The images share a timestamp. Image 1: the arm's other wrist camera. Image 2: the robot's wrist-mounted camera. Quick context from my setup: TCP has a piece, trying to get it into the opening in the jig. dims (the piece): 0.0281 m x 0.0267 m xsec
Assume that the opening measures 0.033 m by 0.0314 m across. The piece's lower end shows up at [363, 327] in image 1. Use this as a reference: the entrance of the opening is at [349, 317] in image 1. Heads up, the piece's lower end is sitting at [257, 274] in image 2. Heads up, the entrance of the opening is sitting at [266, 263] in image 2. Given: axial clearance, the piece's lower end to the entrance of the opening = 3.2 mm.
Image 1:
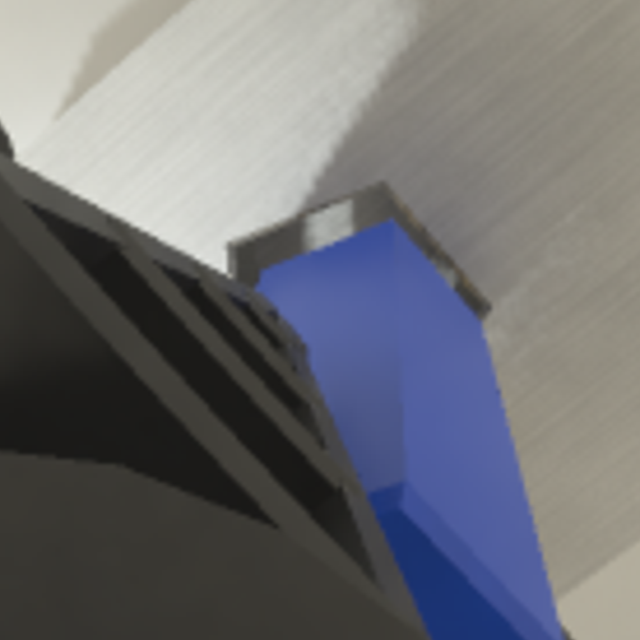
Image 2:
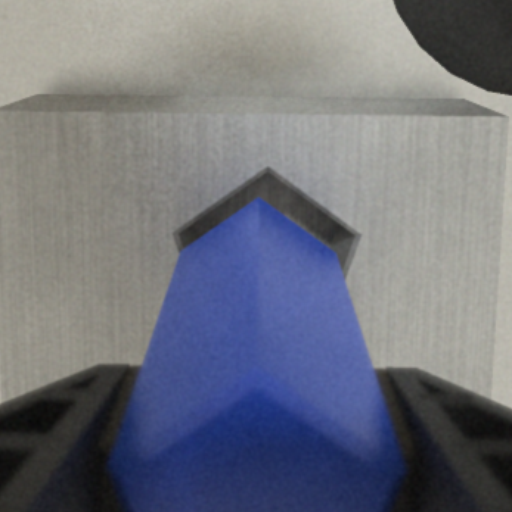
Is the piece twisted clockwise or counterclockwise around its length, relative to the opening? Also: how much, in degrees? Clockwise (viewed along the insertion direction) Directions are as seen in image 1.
0°

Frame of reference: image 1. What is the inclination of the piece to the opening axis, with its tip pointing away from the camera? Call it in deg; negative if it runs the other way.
0
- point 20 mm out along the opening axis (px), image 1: [345, 367]
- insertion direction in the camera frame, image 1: [0.01, -0.18, 0.98]
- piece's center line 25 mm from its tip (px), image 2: [257, 320]
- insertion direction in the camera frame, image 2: [0.00, -0.18, 0.98]
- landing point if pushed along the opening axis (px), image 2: [258, 269]
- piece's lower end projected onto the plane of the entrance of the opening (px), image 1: [364, 320]
